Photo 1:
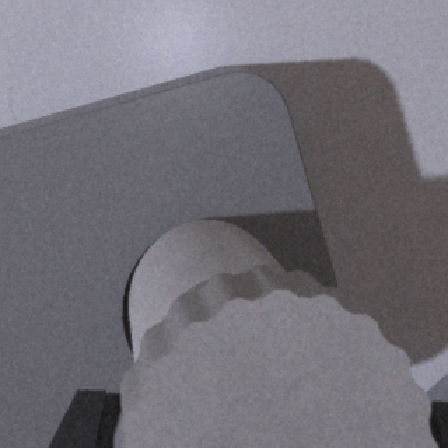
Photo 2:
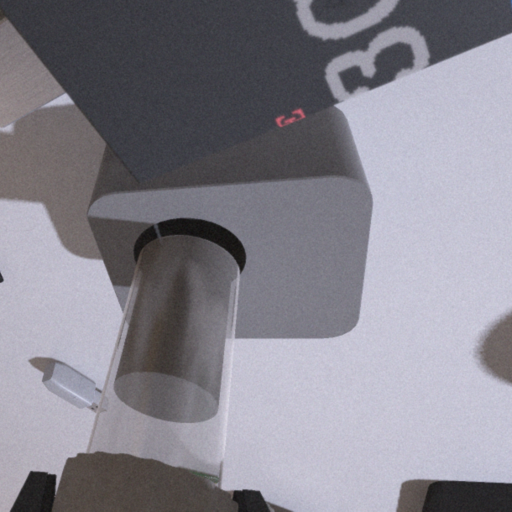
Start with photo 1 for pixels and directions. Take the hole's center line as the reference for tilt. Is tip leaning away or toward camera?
away

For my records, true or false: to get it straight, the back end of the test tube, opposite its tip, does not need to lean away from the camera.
False

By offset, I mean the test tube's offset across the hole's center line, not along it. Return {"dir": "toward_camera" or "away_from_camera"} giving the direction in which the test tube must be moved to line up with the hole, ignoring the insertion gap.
{"dir": "away_from_camera"}

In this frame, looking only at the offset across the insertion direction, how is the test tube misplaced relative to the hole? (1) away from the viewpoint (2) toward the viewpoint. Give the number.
2

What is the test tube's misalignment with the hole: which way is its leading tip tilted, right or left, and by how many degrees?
Left, 5 degrees

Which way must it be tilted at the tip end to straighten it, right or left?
right
